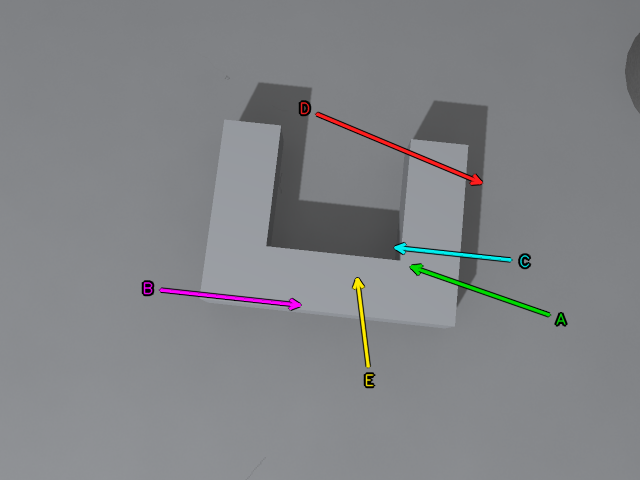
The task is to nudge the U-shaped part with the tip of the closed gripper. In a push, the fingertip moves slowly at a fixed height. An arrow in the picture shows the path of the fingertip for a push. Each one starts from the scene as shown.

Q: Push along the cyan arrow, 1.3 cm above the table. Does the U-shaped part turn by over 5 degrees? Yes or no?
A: No

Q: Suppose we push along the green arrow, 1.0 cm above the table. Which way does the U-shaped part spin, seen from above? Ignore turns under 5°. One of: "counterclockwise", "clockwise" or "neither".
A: neither
